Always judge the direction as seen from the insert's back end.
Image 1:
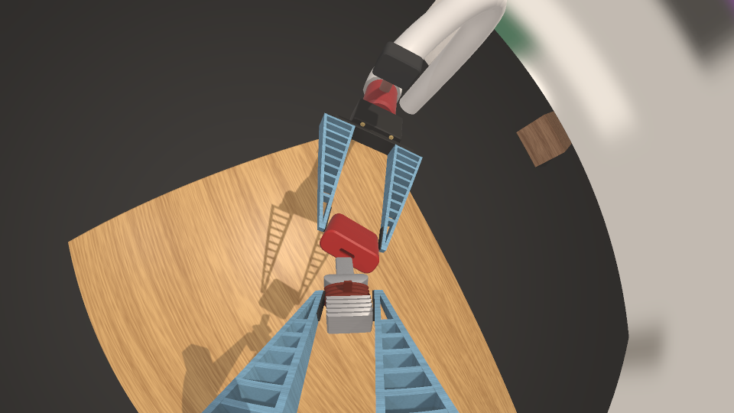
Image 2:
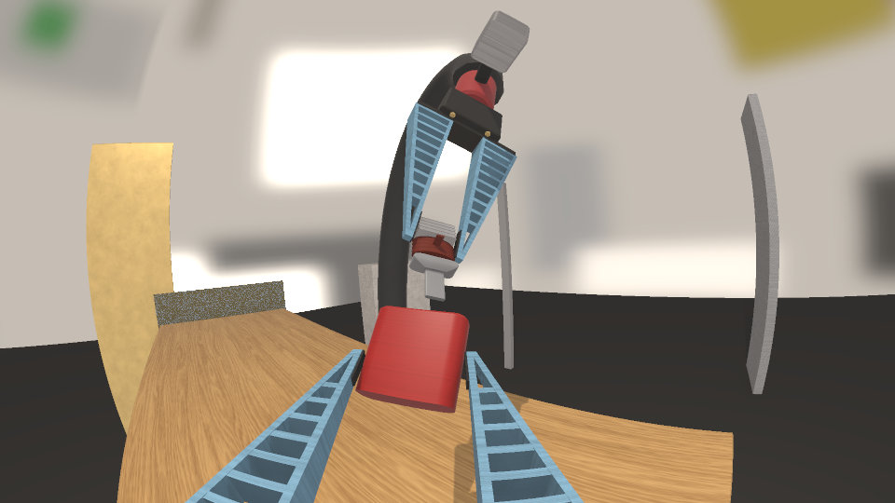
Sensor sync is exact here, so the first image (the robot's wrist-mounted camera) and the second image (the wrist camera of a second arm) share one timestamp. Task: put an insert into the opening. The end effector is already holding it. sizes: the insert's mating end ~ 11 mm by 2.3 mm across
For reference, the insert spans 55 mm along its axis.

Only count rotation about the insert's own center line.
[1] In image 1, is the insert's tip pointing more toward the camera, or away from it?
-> away
